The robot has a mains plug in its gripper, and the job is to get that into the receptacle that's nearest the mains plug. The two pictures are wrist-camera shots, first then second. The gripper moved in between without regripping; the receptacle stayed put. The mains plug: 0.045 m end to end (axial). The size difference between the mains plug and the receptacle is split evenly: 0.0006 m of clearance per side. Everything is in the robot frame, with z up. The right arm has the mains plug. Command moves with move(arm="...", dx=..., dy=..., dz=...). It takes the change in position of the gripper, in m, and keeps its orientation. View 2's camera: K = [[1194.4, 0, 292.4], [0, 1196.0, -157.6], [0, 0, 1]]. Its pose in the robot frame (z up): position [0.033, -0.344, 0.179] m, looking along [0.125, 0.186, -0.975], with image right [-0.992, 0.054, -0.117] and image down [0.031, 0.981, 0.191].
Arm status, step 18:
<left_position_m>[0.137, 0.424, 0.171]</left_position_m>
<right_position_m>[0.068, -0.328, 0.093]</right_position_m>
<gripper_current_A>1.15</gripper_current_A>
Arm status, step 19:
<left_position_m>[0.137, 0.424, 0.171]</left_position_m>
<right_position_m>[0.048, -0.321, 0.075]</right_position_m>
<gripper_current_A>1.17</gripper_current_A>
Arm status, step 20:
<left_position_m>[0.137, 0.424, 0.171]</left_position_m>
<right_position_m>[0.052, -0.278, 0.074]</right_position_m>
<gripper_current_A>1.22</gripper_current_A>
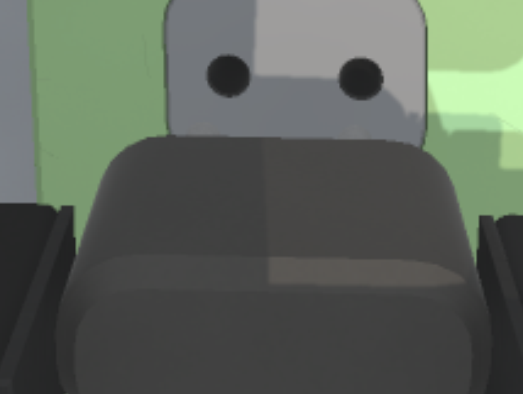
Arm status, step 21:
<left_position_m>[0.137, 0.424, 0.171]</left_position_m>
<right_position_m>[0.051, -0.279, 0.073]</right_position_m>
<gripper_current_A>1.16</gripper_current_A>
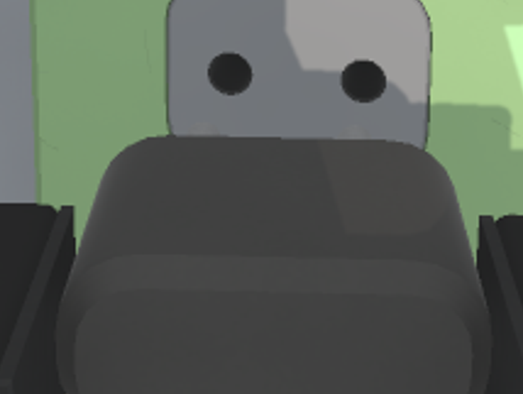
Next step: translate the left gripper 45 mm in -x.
move(arm="left", dx=-0.045, dy=0.000, dz=0.000)
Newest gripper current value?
1.16 A
